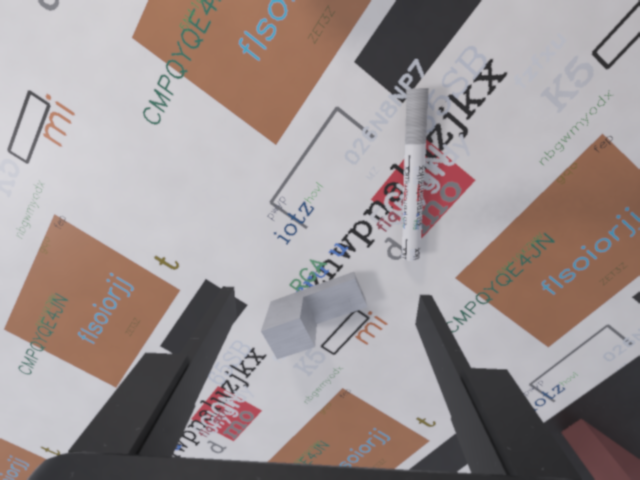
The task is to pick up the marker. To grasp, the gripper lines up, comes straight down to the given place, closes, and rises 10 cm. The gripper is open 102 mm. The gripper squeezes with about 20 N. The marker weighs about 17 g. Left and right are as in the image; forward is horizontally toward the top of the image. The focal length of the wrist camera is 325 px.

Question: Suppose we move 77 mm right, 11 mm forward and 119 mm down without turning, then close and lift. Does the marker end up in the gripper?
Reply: Yes

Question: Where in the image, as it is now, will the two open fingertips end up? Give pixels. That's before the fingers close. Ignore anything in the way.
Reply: (358, 220) and (474, 224)

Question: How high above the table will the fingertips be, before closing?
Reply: 6 mm
